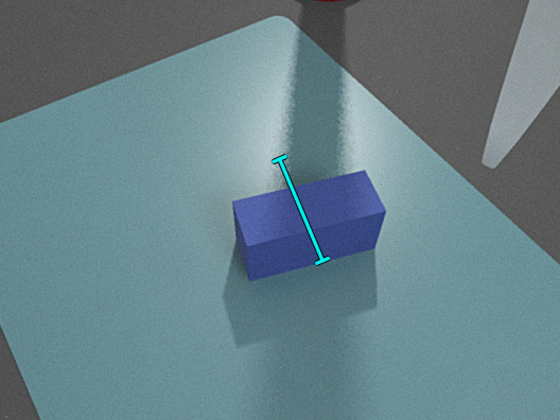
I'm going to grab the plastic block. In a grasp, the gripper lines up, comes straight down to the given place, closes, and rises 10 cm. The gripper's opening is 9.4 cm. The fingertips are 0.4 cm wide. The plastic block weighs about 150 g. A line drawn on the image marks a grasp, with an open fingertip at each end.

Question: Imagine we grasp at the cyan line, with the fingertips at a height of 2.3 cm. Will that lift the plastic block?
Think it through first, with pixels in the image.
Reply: Open fingertips: (279, 159) and (322, 260)
Way in: clear.
The fingers overlap it by 2.3 cm from their tips.
Width at the pads: 3.6 cm
Once gripped, the pads press on it head-on.
Weight: about 150 g
Center of mass: (307, 226), 0.1 cm horizontally from the middle of where it's gripped
The pads can hold that.
Answer: Yes.
